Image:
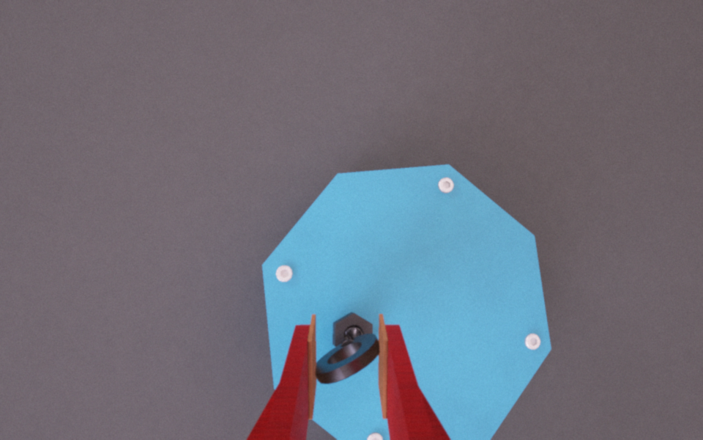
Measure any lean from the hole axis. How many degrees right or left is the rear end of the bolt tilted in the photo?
15° left.
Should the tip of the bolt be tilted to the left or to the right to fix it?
The tip should be tilted to the left.
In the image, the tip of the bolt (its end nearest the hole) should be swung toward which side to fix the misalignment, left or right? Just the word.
left
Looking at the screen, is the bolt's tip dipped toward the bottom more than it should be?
No
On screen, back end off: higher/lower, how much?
Lower, 15°
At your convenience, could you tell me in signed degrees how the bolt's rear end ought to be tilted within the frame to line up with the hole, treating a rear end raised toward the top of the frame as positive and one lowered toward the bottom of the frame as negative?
+15°
